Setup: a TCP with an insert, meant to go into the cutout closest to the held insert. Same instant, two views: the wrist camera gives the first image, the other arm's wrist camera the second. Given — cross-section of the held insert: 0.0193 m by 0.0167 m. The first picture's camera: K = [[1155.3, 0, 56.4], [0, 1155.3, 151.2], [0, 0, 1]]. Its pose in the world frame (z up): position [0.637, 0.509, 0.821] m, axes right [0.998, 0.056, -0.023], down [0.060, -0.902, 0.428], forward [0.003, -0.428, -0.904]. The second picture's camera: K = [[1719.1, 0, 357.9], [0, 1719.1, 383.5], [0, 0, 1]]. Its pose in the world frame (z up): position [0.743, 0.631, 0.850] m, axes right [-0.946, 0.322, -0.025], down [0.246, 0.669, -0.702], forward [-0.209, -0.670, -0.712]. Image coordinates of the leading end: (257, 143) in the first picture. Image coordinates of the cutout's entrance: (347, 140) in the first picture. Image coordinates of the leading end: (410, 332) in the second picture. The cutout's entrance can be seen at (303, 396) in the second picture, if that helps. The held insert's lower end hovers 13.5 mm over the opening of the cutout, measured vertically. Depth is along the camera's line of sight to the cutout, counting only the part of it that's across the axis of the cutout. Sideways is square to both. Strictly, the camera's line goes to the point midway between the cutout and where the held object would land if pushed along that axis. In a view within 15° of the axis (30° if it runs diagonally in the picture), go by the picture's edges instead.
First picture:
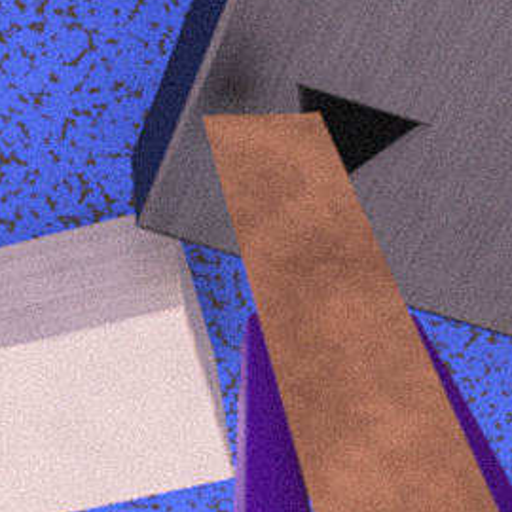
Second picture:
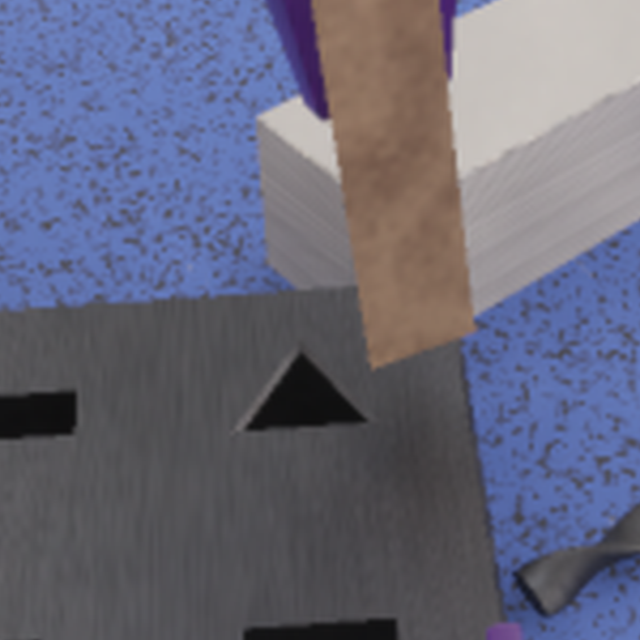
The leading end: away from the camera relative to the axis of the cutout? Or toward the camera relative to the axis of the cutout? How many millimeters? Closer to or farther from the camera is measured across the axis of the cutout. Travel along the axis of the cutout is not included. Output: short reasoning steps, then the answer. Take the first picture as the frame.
The first picture: leading end at (257, 143), cutout at (347, 140)
The second picture: leading end at (410, 332), cutout at (303, 396)
Let g be the gap along the axis, d the offset away from the first picture's camera, and s the offset to the right in the first picture
s ≈ -14.2 mm
In the first picture it looks -5.8 mm out along the axis: 0.46 g + 0.88 d + 0.06 s = -5.8
In the second picture it looks 9.6 mm out along the axis: 0.7 g + 0.53 d - 0.48 s = 9.6
Solving: g = 13.6 mm, d = -12.7 mm
Answer: toward, 12.7 mm
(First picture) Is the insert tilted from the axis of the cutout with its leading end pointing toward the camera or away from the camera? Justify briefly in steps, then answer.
If it were straight, the insert would be seen about 26° from end-on
It's seen about 34° from end-on
Its tail end leans 34 - 26 = 8° away from the camera, so its leading end points toward the camera
Answer: toward
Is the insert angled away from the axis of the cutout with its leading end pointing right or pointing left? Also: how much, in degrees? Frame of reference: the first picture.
0 degrees
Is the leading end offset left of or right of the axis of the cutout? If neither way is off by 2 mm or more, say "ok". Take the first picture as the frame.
left
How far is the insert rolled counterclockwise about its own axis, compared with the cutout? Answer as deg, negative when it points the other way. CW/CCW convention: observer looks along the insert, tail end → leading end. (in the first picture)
18
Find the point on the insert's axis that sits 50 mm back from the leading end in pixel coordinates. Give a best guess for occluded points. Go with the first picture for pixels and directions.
(328, 348)
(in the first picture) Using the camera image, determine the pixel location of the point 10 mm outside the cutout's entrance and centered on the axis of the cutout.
(359, 165)
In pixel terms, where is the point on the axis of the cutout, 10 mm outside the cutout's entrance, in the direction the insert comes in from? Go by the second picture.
(301, 356)
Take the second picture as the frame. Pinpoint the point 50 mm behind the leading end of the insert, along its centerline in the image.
(375, 78)
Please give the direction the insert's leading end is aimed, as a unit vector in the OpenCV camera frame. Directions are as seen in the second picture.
[0.13, 0.76, 0.64]
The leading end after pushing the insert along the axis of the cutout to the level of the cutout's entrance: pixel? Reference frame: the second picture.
(411, 388)
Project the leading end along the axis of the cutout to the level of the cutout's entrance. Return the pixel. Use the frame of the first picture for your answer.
(247, 110)
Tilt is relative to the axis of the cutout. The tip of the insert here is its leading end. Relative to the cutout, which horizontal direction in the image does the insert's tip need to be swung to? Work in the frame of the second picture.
Left
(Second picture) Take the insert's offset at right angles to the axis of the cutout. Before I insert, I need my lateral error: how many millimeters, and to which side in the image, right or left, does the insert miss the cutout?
19.0 mm, right
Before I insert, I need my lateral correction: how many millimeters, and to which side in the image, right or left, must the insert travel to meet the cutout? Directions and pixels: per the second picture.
19.0 mm, left
